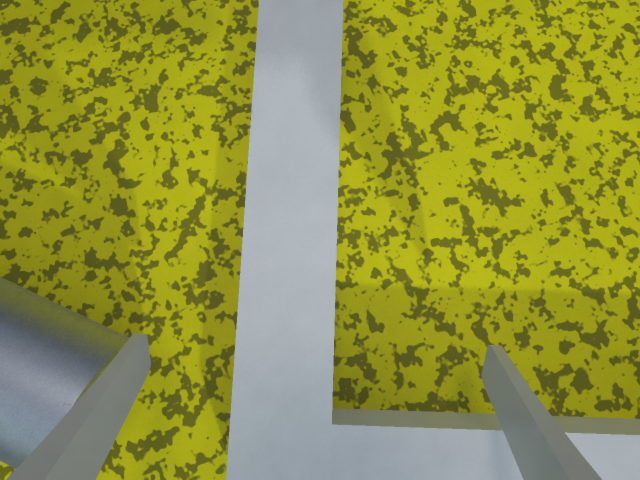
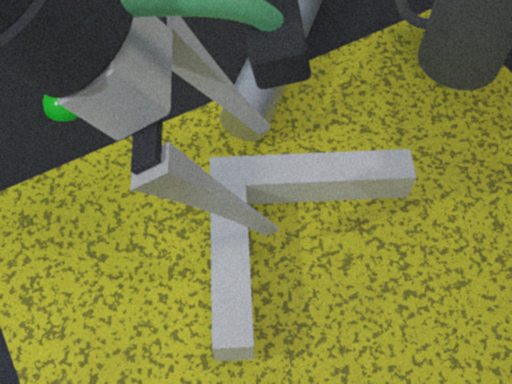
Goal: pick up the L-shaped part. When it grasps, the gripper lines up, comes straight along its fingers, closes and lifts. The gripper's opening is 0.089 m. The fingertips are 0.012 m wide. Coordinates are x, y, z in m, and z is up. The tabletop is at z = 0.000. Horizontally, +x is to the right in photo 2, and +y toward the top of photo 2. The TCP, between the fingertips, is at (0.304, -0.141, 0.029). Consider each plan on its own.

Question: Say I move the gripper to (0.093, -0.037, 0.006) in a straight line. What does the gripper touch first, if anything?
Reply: The L-shaped part

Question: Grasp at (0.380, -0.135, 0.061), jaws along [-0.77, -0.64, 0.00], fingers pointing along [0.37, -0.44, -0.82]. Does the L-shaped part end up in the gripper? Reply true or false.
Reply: false

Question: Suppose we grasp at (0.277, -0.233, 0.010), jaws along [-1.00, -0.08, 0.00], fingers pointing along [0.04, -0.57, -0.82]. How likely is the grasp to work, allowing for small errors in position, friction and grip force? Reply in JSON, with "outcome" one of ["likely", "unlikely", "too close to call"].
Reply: {"outcome": "likely"}

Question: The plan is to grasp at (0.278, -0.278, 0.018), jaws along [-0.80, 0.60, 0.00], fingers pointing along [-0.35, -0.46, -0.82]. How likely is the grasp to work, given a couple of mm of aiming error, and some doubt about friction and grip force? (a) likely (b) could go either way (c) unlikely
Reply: c

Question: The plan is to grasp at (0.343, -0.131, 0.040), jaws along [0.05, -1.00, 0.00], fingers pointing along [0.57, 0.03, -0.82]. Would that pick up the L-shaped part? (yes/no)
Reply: no

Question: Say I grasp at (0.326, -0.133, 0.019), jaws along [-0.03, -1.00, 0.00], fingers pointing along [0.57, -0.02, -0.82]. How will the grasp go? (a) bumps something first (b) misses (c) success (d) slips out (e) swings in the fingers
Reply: c

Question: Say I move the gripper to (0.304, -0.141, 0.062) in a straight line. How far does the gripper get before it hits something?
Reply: All the way

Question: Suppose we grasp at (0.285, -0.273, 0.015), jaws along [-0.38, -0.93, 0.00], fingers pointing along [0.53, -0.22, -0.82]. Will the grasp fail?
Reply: Yes.

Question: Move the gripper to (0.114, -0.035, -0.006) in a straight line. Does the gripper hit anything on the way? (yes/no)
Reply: yes

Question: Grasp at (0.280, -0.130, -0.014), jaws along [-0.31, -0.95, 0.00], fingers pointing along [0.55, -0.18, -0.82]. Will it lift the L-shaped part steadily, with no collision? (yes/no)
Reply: no

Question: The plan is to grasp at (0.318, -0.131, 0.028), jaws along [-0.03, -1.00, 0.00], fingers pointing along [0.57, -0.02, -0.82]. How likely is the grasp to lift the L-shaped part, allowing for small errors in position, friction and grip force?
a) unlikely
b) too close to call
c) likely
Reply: b
